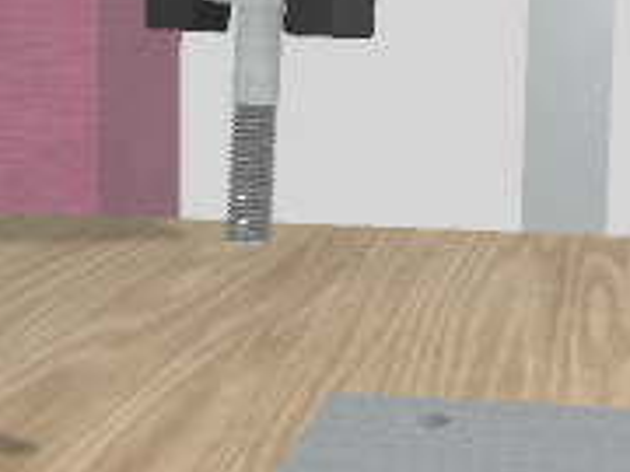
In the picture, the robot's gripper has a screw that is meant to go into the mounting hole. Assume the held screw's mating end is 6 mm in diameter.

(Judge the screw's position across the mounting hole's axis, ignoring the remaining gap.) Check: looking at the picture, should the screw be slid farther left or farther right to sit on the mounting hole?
Farther right
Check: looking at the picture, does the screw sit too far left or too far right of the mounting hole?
Too far left
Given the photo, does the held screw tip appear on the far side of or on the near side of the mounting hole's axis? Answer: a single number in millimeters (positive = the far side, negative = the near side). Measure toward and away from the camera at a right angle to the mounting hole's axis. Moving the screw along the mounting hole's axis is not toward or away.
35.0
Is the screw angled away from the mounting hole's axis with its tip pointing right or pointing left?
Left
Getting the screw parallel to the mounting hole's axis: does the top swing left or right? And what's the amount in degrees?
2° left
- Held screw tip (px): (248, 242)
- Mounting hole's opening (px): (420, 419)
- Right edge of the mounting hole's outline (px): (450, 420)
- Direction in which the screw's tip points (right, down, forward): [-0.06, 0.98, 0.18]
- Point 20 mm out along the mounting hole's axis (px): (424, 237)
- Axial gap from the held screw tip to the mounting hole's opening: 13.5 mm
